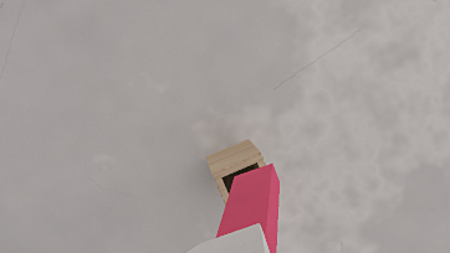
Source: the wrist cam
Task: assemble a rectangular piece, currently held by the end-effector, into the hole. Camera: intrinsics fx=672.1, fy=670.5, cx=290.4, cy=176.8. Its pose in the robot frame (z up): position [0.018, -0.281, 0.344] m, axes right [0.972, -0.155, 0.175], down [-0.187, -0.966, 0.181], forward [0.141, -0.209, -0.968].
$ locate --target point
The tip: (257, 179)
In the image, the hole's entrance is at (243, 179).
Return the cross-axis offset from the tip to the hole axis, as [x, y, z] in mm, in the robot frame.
[-3.4, -4.8, 0.0]
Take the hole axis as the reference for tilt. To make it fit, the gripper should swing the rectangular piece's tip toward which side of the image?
Left
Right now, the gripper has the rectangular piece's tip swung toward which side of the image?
Right
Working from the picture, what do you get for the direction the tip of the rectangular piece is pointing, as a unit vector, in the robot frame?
[0.18, 0.05, -0.98]
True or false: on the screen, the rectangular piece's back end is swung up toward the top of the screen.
False
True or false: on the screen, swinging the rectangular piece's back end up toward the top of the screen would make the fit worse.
False
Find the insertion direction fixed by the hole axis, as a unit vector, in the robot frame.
[0.00, 0.00, -1.00]
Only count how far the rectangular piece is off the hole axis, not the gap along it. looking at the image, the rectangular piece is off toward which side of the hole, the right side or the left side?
the right side
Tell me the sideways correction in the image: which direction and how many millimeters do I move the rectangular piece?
Left, 2.6 mm
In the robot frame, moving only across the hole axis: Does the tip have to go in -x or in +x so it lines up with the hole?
-x
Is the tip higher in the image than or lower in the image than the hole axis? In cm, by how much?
higher, 0.53 cm
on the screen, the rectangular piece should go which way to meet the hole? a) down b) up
a
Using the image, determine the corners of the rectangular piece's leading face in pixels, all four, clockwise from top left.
(234, 176), (272, 163), (279, 182), (242, 195)
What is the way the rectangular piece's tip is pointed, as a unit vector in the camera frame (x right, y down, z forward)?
[0.00, -0.26, 0.97]
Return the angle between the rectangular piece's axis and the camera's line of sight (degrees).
15.3°
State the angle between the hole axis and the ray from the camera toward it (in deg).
12.3°
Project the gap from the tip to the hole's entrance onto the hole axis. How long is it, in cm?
Hard to tell from nearly end-on: roughly 2.10 to 5.20 cm. A side view would help.
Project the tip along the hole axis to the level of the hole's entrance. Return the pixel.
(249, 167)
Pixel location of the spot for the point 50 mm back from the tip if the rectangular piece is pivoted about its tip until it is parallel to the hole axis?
(276, 207)
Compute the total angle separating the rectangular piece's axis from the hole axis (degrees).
10.8°
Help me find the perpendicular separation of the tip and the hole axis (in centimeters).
0.59 cm
